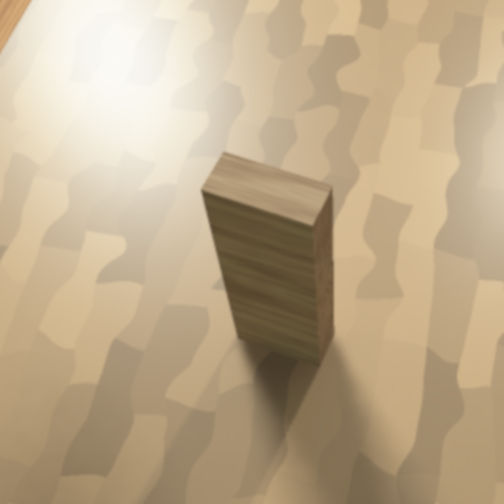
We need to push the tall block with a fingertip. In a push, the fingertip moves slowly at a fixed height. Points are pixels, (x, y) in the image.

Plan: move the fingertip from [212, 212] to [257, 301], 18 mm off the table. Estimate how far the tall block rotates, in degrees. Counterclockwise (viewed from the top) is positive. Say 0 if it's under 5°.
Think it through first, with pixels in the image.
In the image, it goes mostly down.
The center of mass is at [277, 273]. Projected to the push's height, it's at [282, 311].
The push's line passes left of the center of mass.
Pushing down, left of the center of mass, turns it counterclockwise.
Answer: 33
